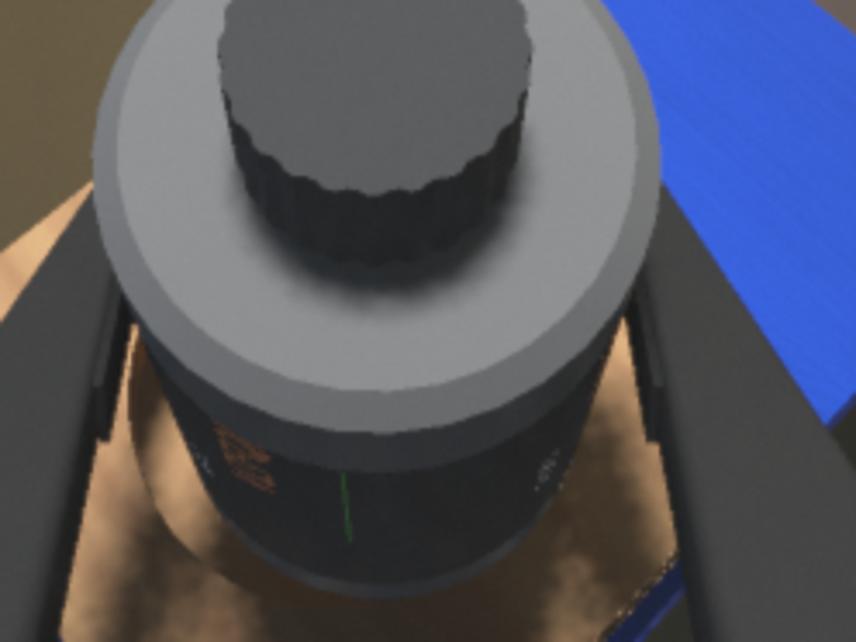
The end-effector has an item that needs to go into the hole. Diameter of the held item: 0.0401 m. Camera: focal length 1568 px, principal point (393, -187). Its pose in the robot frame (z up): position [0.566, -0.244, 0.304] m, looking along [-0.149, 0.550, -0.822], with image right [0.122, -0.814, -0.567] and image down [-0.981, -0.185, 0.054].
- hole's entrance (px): (339, 376)
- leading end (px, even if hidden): (382, 384)
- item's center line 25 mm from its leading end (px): (380, 300)
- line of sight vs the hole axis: 17°
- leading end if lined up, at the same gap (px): (338, 368)
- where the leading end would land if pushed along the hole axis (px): (382, 391)
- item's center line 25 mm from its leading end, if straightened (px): (380, 300)
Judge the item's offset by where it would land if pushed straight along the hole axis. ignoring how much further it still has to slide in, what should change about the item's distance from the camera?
make it farther
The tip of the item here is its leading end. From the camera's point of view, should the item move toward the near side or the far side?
Toward the far side.
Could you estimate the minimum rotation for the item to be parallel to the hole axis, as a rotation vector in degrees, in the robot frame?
[0, 0, 0]
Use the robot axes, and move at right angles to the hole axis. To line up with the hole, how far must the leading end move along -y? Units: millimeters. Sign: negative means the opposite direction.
-4
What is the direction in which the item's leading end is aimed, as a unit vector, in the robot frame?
[-0.70, 0.33, -0.63]
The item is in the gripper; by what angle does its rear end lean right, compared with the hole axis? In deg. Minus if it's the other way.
0
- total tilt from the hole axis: 0°
